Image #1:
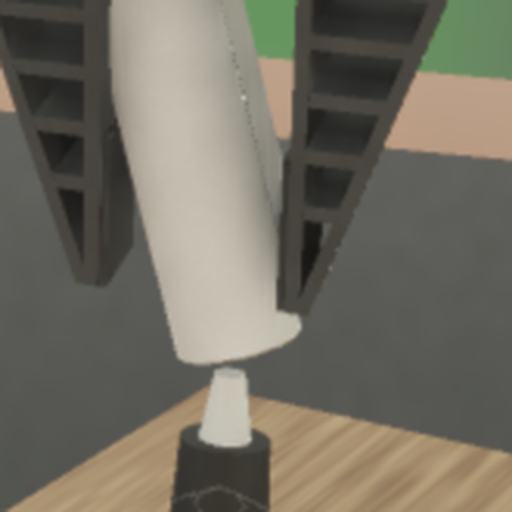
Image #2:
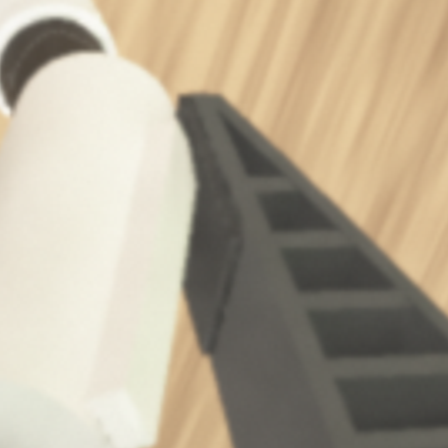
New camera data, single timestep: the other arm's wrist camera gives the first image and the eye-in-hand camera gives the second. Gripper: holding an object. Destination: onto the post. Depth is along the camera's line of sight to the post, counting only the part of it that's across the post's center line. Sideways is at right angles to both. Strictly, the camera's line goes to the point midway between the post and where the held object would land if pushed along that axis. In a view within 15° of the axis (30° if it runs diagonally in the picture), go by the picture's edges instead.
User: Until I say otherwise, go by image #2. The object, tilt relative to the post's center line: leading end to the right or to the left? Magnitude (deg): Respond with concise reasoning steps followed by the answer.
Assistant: Leading end at (96, 127)
30 mm back along its center line: (38, 325)
If it were straight, that would be at (179, 329)
The difference has a component of 129.5 px to the left
At about 14.99 px/mm, that's 129.5 / 14.99 = 8.6 mm
Its tail end leans asin(8.6 / 30) = 17° that way, so its leading end points to the right
Answer: right, 17 degrees

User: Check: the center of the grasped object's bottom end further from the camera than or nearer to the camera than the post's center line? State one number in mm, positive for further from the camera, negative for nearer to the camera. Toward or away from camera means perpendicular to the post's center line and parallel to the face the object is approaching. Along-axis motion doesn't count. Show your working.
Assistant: Image #2: leading end at (96, 127), post at (86, 156)
Image #1: leading end at (239, 343), post at (230, 373)
Let g be the gap along the axis, d the offset away from image #2's camera, and s the offset to the right in image #2
s ≈ 1.7 mm
In image #2 it looks -2.0 mm out along the axis: 0.5 g + 0.87 d - 0.01 s = -2.0
In image #1 it looks 3.3 mm out along the axis: 0.95 g - 0.3 d + 0.08 s = 3.3
Solving: g = 2.2 mm, d = -3.5 mm
Answer: -3.5

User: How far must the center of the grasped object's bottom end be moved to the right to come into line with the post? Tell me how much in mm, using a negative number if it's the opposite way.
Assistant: -1.7
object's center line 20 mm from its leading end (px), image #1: (195, 169)
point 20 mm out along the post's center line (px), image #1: (243, 194)
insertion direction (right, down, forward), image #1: [-0.05, 0.98, 0.19]
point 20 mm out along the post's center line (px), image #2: (134, 280)
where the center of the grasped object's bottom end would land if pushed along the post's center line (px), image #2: (91, 116)
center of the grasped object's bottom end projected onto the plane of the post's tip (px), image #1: (238, 362)
